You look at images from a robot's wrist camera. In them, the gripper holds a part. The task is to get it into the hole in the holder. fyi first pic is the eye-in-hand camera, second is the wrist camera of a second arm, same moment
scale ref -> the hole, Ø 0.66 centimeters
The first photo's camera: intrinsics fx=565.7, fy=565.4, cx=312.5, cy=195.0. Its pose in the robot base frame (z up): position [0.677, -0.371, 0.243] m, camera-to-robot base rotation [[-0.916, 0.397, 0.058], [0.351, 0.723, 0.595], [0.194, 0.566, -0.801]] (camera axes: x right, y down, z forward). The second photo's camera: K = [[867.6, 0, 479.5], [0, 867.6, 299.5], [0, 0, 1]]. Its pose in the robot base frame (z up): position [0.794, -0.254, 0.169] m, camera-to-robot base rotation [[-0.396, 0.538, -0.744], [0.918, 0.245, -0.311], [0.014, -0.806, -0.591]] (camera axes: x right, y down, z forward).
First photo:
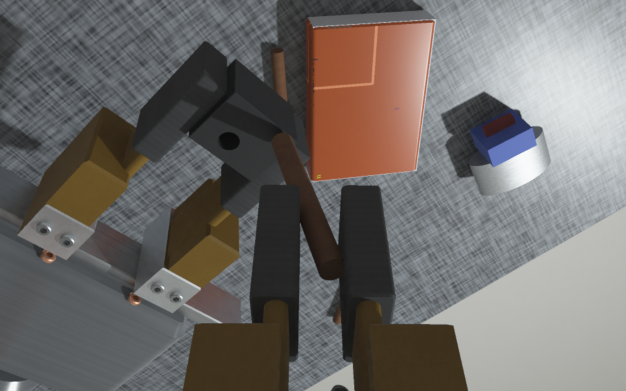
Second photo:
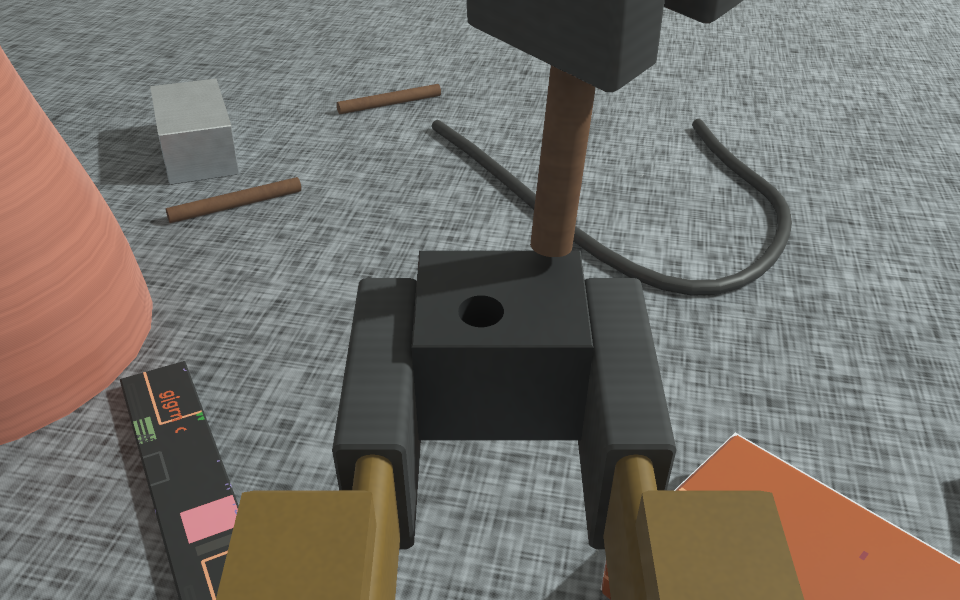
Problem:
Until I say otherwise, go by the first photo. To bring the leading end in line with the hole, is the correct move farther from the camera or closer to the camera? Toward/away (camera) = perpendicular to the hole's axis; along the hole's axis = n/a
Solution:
farther

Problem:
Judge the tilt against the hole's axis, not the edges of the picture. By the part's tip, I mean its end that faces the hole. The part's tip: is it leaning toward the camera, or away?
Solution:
away

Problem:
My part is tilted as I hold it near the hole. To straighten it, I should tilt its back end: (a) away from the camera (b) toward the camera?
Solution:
a

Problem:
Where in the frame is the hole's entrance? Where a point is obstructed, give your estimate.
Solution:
(228, 141)

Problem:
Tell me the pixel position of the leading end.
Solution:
(282, 142)

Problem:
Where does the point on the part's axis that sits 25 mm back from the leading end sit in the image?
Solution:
(301, 190)

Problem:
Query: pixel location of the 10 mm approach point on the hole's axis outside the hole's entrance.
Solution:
(228, 161)

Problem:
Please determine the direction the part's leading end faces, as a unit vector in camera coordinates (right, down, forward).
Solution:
[-0.24, -0.58, 0.78]

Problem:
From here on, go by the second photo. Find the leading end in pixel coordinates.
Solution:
(551, 245)

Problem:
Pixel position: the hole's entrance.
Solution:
(481, 311)

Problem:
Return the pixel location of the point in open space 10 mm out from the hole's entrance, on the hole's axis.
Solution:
(481, 257)

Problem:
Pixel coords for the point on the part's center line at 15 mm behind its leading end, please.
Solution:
(563, 154)

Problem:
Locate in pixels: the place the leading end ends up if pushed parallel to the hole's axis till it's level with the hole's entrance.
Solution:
(550, 258)

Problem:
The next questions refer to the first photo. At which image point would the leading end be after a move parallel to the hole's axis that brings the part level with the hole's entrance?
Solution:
(281, 137)
